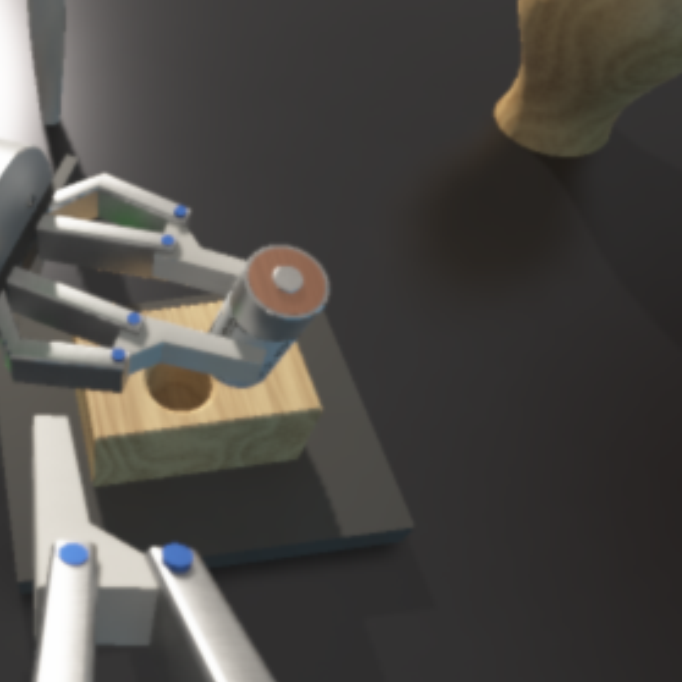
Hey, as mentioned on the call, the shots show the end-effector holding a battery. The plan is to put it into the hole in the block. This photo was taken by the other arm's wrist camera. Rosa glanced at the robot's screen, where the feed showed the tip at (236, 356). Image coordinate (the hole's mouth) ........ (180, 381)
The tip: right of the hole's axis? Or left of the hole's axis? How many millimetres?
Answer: right, 18 mm

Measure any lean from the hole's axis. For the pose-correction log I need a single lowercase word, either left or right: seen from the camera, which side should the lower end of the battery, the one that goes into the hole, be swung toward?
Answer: right

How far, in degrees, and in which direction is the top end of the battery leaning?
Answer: 9° to the right

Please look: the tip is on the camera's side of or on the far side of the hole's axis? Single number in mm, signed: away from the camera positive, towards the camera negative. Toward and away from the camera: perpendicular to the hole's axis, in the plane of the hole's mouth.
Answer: -7

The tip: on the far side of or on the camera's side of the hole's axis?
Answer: camera's side

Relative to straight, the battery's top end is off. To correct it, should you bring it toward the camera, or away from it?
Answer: away

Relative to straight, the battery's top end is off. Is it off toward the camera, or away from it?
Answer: toward
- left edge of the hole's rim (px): (148, 374)
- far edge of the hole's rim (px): (187, 356)
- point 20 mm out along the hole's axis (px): (185, 353)
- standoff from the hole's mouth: 36 mm
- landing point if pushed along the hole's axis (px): (220, 407)
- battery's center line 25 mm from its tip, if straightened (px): (249, 312)
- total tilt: 10 degrees
